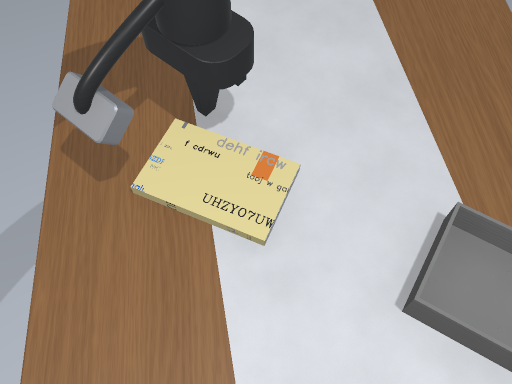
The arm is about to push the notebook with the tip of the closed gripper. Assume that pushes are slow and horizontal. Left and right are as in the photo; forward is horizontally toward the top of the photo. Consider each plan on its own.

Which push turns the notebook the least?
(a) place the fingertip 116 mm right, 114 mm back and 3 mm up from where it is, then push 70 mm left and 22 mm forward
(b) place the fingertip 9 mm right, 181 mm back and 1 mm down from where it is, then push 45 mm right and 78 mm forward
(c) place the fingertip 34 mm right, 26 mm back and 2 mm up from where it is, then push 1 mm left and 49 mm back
(a)

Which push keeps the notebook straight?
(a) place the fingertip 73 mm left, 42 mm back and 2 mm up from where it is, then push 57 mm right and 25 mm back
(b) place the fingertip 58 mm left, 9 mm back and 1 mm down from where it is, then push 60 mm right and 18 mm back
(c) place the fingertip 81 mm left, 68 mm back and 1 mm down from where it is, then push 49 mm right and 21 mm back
(a)

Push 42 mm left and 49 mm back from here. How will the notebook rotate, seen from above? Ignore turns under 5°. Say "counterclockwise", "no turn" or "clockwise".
counterclockwise
